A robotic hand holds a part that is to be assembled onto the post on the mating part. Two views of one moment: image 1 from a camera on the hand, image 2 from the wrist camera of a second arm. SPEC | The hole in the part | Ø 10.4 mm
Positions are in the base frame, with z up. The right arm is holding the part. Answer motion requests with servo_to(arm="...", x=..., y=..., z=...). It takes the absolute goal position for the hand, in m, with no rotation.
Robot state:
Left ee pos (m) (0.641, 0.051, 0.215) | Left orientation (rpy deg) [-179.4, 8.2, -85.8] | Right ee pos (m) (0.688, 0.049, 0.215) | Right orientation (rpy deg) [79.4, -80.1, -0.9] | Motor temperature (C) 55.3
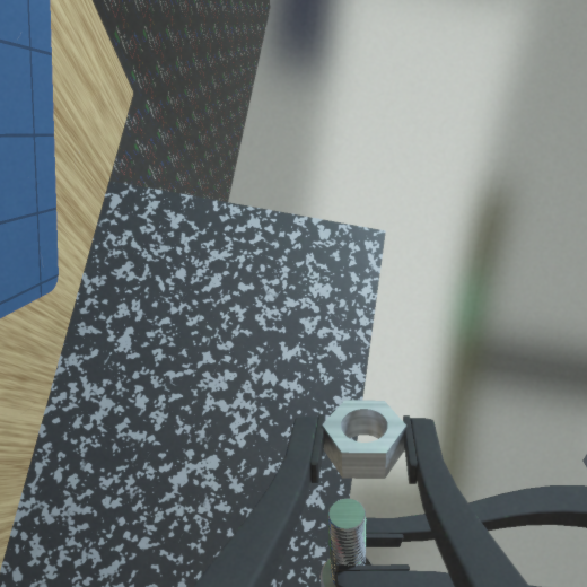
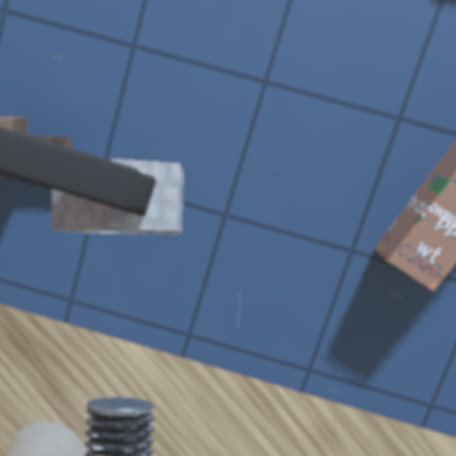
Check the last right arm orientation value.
[79.4, -80.1, -0.9]
